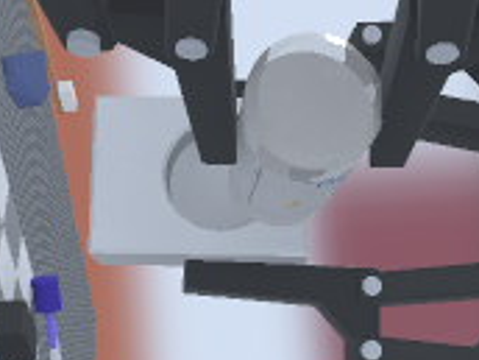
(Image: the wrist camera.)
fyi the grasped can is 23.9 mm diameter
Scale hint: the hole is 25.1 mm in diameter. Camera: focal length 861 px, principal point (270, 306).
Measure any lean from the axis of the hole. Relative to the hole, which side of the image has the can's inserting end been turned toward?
Left
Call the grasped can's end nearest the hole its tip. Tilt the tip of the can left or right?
Right
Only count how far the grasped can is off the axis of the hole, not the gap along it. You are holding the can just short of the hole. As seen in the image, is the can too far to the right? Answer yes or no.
Yes
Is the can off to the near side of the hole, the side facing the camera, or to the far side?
near
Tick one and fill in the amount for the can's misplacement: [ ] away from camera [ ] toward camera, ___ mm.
Toward camera, 2.2 mm
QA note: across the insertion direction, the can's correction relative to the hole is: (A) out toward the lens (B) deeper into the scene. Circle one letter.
B
